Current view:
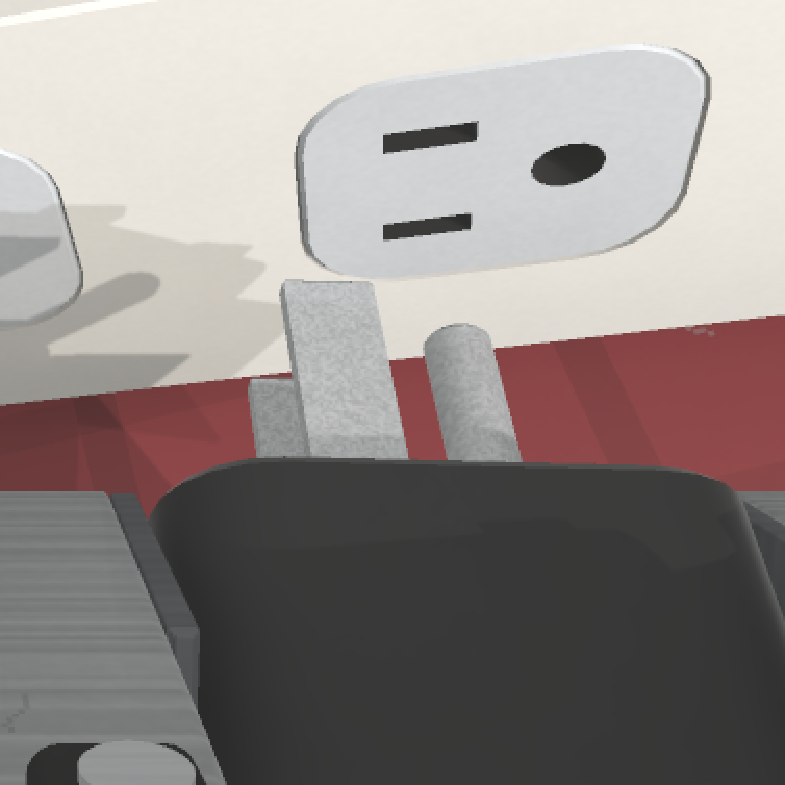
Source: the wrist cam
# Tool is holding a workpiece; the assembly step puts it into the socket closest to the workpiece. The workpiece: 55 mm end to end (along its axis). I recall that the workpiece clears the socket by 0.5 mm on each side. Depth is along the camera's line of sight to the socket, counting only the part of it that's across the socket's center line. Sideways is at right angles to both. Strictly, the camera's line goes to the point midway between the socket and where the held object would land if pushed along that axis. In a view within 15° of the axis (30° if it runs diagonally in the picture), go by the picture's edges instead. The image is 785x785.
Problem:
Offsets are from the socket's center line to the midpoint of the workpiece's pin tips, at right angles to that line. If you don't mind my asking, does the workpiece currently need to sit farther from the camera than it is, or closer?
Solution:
farther

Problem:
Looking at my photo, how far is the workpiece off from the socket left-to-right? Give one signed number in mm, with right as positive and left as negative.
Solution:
-11 mm

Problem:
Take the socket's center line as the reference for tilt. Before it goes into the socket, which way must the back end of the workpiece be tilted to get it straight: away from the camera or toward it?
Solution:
The back end must be tilted 3° away from the camera.

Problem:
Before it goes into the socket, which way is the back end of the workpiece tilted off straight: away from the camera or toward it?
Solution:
The back end is tilted 3° toward the camera.

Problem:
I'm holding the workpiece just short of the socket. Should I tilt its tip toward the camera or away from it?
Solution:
Toward the camera.

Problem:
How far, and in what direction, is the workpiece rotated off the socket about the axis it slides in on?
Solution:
15 degrees clockwise

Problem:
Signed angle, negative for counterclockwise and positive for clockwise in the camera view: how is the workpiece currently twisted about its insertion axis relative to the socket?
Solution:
15°

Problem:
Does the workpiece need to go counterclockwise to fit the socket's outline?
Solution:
Yes
